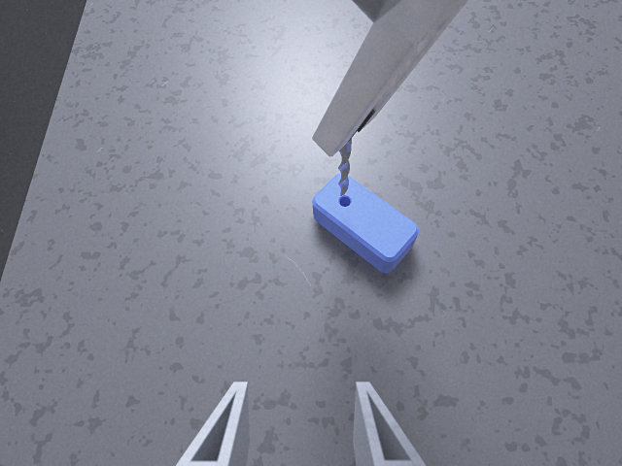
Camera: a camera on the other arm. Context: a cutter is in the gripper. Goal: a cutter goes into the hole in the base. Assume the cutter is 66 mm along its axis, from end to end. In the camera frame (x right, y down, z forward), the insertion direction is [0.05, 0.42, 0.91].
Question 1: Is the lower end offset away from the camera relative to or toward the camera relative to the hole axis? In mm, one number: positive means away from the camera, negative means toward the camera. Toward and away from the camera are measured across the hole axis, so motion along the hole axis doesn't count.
-2.3
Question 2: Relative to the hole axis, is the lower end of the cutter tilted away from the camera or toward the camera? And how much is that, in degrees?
0.0°
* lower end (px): (342, 192)
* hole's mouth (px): (345, 201)
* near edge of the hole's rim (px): (344, 206)
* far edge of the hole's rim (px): (345, 196)
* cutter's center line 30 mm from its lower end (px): (344, 157)
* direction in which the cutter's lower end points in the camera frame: [0.05, 0.42, 0.91]
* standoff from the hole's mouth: 13.4 mm
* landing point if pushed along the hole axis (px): (342, 204)
